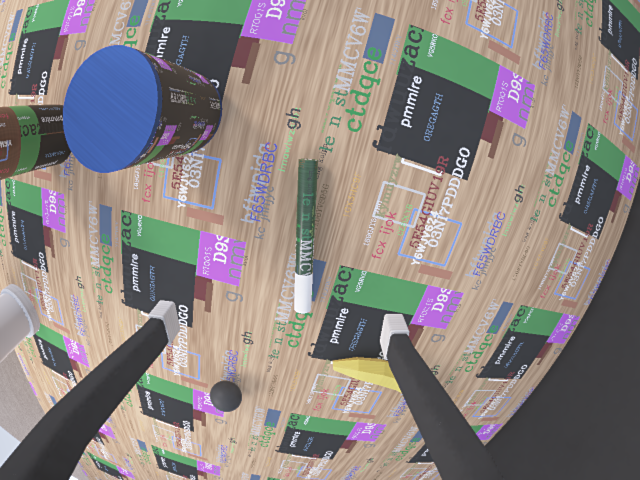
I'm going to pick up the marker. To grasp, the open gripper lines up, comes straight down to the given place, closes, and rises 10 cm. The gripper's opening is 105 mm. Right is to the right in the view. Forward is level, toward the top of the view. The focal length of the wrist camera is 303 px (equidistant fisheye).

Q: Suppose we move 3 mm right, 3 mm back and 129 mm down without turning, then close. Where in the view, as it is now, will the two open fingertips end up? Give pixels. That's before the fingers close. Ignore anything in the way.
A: (240, 237) and (358, 241)

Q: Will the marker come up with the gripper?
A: Yes

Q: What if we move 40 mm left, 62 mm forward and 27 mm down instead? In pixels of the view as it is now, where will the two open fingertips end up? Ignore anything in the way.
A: (121, 191) and (302, 192)

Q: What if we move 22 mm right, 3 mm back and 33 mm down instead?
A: (233, 291) and (407, 297)
